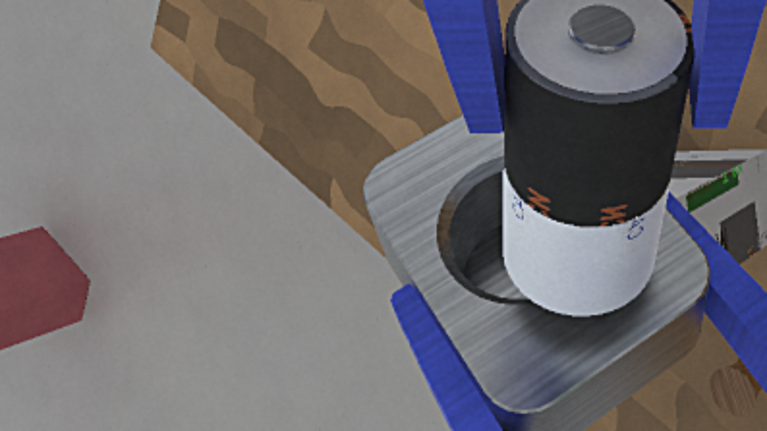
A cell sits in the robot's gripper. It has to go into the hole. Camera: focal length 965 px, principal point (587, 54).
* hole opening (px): (521, 224)
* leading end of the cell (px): (579, 250)
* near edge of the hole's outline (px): (527, 293)
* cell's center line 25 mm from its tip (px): (588, 153)
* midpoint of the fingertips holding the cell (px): (597, 103)
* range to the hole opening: 17.9 cm
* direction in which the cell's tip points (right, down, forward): [-0.07, 0.73, 0.68]
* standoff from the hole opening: 0.0063 m
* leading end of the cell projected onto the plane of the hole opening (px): (580, 267)
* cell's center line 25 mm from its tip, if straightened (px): (574, 172)
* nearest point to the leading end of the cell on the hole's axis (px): (519, 207)
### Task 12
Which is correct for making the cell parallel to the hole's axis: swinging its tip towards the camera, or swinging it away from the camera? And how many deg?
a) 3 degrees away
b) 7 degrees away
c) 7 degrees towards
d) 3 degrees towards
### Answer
b
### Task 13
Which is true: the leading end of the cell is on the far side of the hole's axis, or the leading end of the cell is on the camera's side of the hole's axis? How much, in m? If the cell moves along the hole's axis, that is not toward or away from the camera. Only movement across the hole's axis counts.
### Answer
0.0097 m to the camera's side
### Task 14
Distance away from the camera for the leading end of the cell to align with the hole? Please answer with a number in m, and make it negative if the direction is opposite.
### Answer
0.0097
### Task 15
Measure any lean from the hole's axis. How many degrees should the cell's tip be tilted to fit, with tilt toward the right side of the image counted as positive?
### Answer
6°
